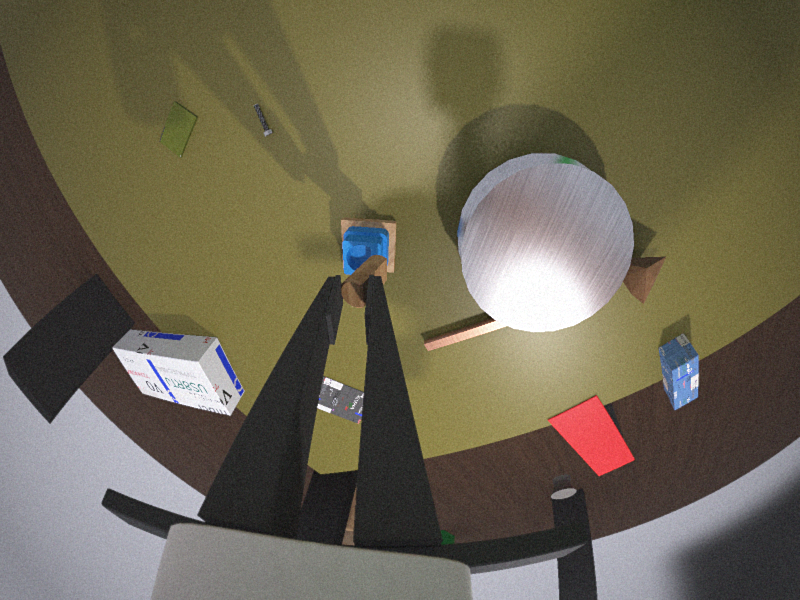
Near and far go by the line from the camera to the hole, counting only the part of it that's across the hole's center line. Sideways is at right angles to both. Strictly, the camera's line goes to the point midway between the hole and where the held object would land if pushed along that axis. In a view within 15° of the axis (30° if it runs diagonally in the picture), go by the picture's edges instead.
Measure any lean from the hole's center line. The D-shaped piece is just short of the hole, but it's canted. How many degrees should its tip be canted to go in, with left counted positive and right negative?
+13°
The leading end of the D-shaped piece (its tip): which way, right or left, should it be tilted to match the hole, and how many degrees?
Left, 13°
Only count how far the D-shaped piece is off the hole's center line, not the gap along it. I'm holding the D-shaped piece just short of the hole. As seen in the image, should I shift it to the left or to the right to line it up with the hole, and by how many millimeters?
To the left, 10.8 mm
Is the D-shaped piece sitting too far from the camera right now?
No
